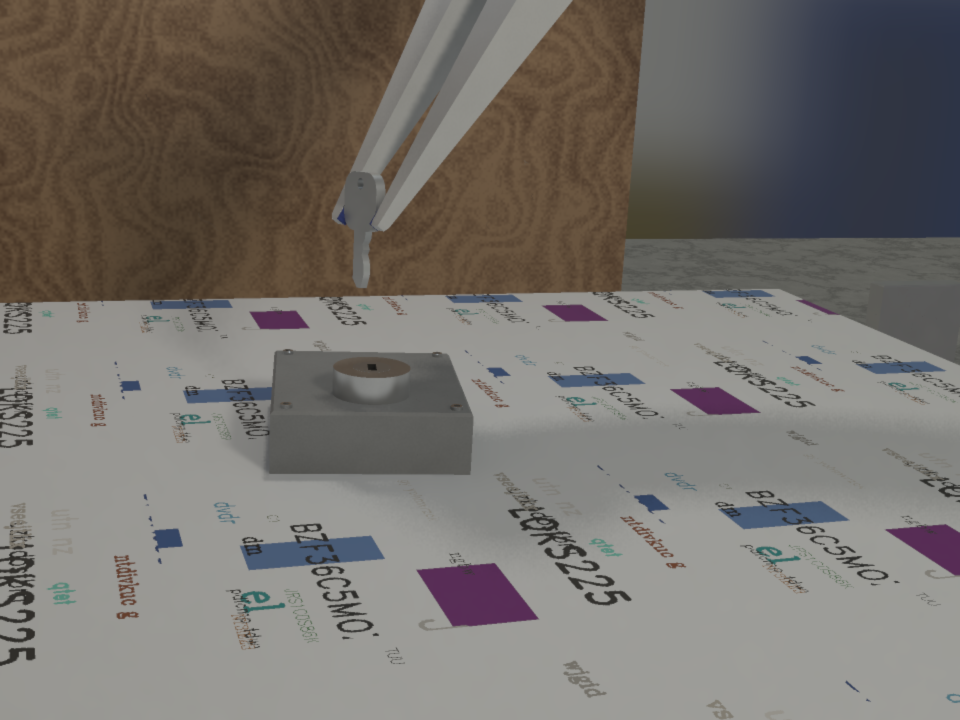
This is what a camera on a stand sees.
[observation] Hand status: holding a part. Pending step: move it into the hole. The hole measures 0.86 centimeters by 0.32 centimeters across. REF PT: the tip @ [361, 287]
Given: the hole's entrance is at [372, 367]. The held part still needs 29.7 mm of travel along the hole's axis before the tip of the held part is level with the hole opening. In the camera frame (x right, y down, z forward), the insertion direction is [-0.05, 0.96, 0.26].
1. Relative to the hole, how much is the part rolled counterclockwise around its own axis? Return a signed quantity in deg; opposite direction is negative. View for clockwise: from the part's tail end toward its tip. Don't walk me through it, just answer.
30
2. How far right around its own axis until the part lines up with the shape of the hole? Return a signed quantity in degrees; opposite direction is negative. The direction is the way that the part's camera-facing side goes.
-30
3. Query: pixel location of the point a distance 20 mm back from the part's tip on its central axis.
[363, 232]
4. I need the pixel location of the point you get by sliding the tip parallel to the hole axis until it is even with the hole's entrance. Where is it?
[359, 366]
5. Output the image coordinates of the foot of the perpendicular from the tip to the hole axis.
[374, 288]
